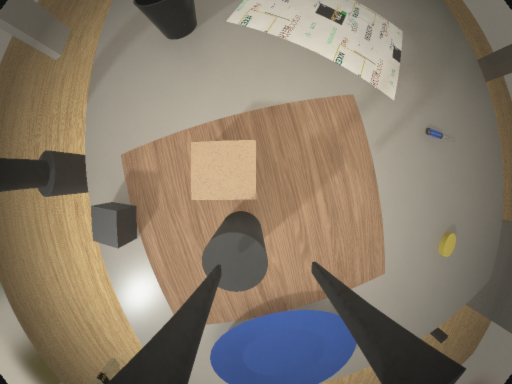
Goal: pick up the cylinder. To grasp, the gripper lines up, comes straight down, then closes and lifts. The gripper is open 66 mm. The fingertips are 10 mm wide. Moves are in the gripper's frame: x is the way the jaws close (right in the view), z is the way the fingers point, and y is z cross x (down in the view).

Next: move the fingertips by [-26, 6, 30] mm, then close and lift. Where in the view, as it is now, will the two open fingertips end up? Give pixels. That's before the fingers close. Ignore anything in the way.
[198, 259] and [272, 260]

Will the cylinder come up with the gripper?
Yes.

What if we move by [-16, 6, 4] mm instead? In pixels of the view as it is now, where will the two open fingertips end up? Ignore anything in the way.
[202, 272] and [288, 272]

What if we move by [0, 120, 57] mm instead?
[235, 331] and [289, 330]
